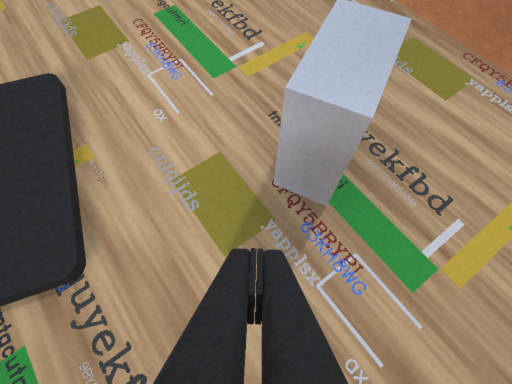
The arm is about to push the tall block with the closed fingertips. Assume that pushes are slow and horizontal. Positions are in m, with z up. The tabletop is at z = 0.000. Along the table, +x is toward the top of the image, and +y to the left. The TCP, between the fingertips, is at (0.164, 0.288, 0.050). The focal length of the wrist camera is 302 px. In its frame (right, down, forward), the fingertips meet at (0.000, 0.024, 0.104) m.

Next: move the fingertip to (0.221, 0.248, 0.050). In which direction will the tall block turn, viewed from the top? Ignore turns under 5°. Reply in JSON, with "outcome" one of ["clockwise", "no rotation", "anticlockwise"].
{"outcome": "anticlockwise"}

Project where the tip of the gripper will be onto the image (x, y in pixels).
(349, 129)

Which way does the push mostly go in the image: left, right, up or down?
up
